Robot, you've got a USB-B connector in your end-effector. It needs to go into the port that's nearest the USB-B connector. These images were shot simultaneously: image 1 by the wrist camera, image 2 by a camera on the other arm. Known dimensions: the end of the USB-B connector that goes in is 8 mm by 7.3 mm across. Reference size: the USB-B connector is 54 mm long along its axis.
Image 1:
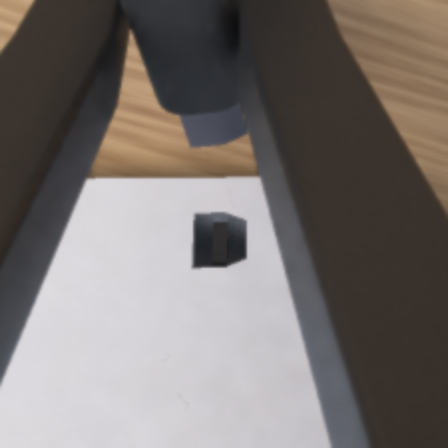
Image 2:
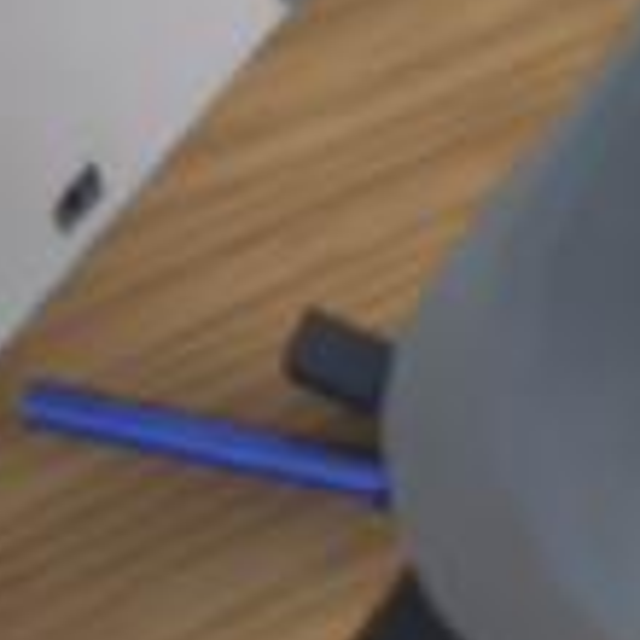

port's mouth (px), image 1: (220,239)
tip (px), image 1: (219,119)
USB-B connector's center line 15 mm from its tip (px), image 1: (199,51)
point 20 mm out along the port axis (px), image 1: (219,169)
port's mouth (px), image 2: (77,200)
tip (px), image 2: (297,344)
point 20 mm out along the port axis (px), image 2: (214,289)
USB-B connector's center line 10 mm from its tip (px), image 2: (374,378)
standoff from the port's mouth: 32 mm
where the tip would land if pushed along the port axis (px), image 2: (78,202)
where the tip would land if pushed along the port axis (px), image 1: (220,237)

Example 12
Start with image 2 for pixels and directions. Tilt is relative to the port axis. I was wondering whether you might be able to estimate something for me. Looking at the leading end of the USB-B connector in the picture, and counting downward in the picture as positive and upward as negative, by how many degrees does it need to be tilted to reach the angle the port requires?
-9°

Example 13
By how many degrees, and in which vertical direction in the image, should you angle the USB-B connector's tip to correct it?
9° up

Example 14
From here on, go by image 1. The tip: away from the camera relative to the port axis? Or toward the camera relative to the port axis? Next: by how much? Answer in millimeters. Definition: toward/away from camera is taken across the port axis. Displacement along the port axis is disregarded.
0 mm
